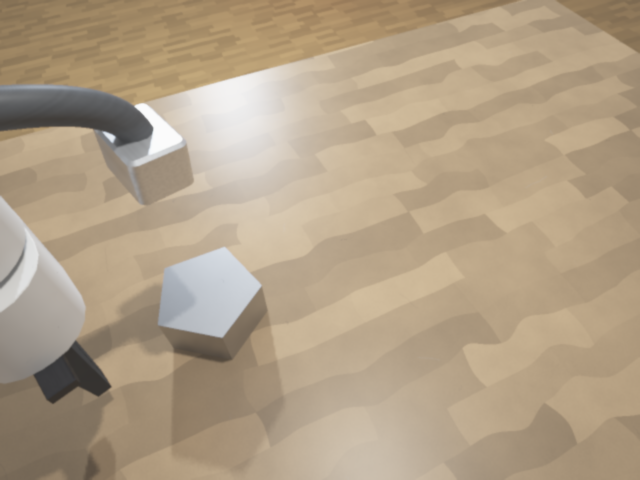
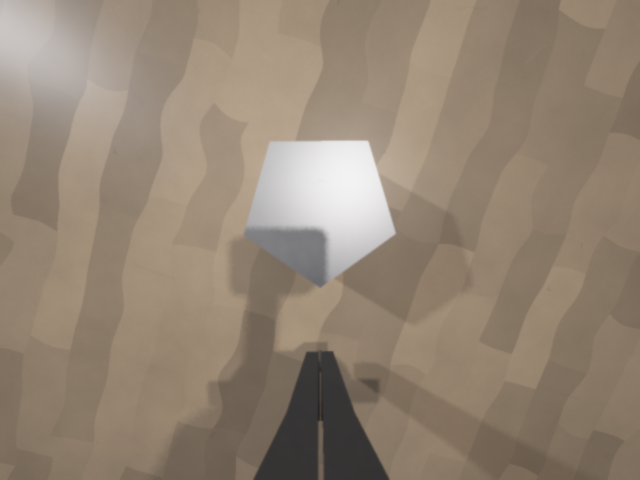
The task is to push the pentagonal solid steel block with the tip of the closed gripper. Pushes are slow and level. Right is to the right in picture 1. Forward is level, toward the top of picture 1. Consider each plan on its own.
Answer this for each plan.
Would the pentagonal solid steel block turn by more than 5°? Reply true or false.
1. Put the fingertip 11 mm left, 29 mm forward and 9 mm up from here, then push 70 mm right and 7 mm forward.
true
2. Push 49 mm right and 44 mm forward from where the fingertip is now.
false
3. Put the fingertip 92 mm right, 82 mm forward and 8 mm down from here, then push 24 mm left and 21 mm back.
false
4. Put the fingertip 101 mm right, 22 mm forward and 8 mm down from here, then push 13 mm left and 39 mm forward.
true
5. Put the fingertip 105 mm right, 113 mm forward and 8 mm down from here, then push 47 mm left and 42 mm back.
true
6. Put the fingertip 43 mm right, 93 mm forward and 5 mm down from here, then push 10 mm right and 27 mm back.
false
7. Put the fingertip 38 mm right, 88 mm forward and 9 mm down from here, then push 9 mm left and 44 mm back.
true
